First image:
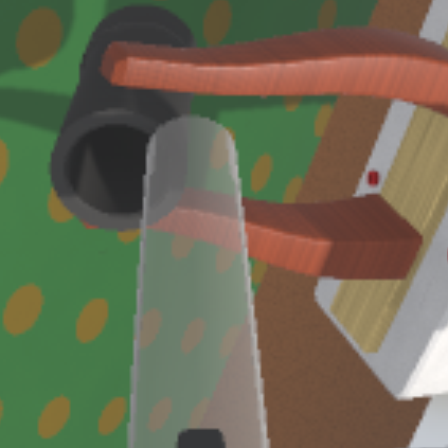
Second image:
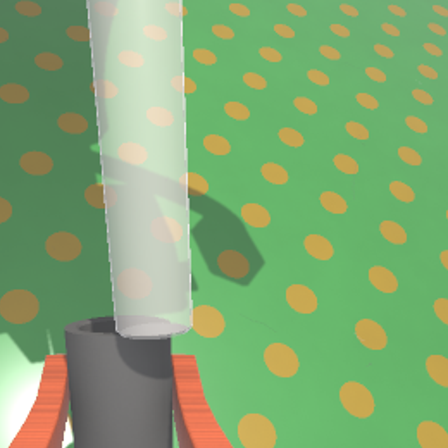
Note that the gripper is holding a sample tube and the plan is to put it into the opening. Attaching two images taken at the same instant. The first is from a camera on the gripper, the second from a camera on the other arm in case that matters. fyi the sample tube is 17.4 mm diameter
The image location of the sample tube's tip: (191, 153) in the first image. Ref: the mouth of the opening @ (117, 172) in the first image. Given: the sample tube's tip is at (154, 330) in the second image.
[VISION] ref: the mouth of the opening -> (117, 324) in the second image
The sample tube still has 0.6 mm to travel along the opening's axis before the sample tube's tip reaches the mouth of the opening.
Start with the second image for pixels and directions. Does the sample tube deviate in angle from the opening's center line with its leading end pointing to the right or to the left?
right
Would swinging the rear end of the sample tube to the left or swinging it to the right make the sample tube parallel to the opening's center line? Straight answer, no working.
right
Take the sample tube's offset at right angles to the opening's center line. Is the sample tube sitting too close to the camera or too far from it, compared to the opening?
Too close
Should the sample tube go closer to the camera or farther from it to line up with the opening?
Farther
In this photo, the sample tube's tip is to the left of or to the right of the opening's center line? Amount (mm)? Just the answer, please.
8.8 mm right
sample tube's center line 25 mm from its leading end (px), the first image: (192, 224)
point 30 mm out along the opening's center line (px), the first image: (101, 256)
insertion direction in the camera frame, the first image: [-0.01, -0.62, 0.79]
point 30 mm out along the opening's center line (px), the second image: (111, 202)
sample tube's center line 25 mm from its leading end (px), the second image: (146, 215)
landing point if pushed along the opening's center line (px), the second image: (154, 332)
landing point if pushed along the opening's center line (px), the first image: (191, 151)
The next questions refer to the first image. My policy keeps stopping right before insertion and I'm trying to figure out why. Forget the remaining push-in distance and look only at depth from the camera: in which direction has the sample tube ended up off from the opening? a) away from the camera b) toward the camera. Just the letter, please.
b
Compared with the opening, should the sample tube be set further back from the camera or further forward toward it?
Further back
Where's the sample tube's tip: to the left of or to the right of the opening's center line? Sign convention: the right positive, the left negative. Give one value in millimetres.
+14.0
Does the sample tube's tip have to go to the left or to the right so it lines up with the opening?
left
